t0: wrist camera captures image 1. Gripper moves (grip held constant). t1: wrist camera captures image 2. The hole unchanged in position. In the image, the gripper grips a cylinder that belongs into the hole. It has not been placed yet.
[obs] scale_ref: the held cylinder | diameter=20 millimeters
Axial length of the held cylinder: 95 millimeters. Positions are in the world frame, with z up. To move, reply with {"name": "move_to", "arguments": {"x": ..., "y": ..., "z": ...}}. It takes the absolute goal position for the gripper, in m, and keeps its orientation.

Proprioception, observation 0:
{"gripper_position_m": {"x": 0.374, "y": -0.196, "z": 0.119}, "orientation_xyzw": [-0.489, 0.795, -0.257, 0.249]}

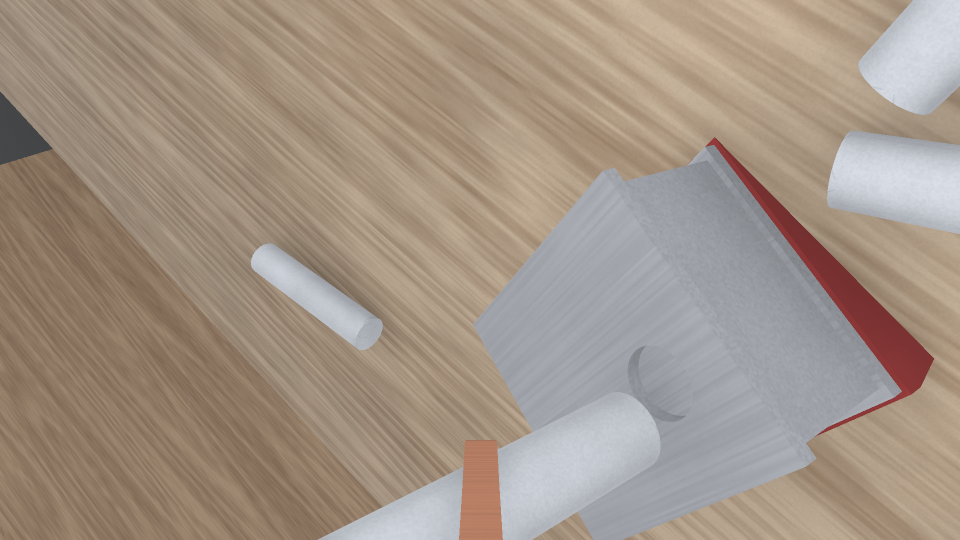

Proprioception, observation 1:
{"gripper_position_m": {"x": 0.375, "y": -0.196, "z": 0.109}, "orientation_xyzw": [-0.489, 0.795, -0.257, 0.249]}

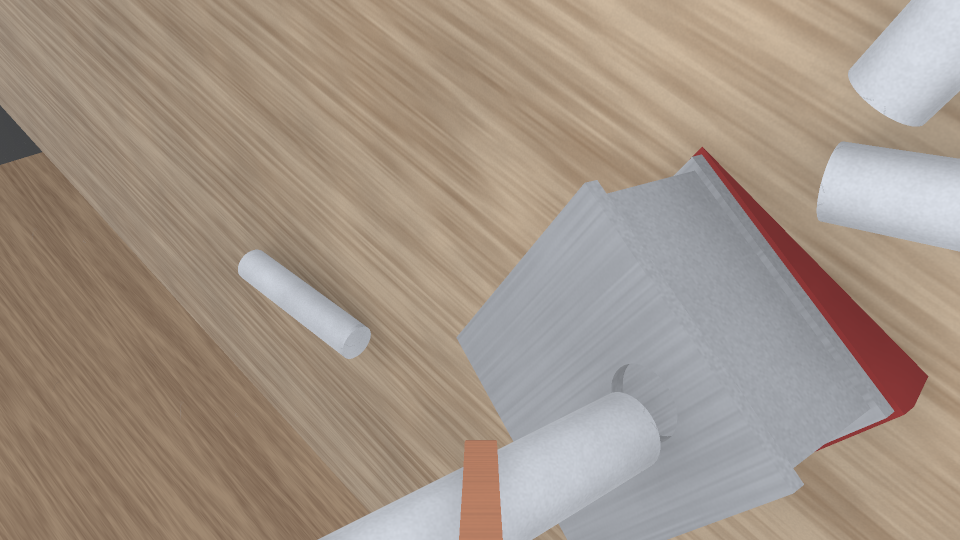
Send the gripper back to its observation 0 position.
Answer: {"name": "move_to", "arguments": {"x": 0.374, "y": -0.196, "z": 0.119}}
